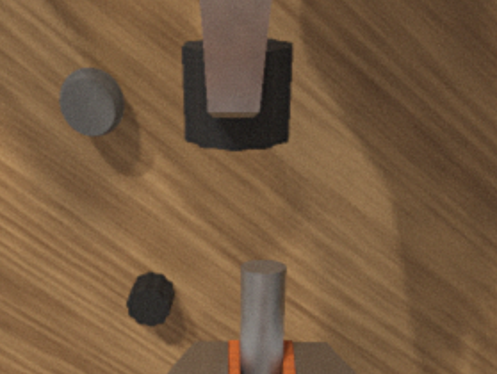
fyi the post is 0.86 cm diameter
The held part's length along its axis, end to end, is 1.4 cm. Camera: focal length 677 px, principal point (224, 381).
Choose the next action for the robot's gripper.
Swing the held part's rear end 6 deg away from the camera, pivoting on its leading end. Shift the held part 5.1 mm right and 1.1 mm away from the camera. Then guide it straight on.
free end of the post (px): (263, 266)
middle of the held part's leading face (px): (237, 137)
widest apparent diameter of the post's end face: 46 px
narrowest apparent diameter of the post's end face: 14 px
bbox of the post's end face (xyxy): [240, 259, 286, 273]
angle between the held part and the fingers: 6 deg
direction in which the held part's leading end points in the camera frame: [0.00, 0.83, 0.55]
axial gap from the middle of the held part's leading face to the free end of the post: 22.9 mm
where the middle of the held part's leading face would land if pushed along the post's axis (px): (236, 268)
